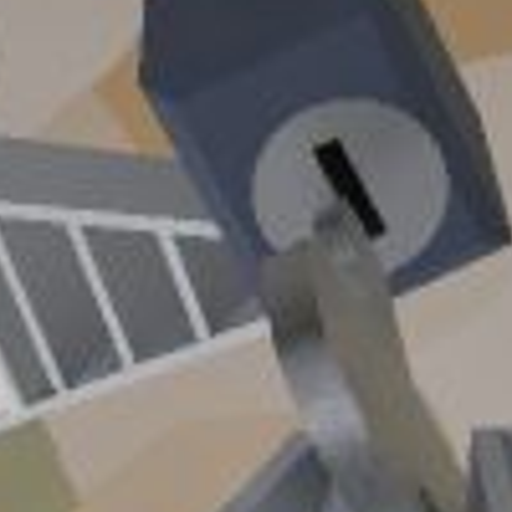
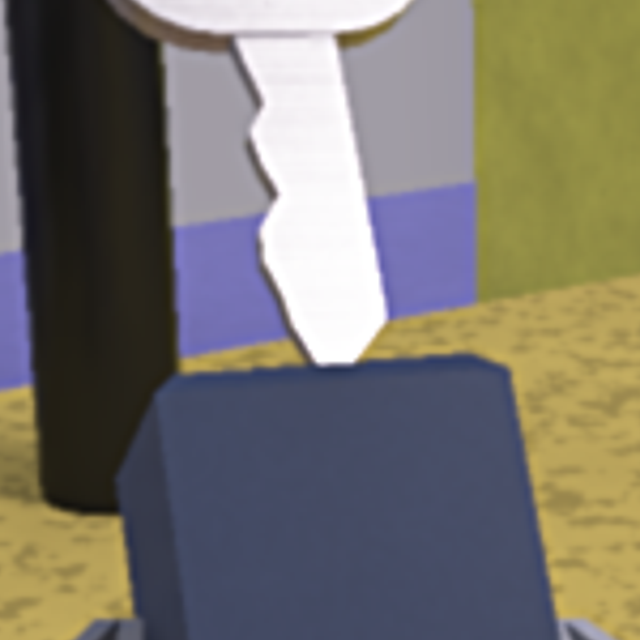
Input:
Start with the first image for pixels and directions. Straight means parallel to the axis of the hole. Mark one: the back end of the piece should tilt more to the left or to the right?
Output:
left
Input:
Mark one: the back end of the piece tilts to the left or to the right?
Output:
right
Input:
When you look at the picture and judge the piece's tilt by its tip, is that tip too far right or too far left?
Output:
The tip is too far left.
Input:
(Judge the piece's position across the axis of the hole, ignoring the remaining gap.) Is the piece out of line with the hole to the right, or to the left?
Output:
left
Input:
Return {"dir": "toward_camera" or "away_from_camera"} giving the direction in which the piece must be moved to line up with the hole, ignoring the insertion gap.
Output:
{"dir": "toward_camera"}
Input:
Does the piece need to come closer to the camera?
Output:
Yes.
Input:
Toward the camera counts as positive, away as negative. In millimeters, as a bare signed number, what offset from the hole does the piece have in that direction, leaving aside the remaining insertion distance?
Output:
-1.1
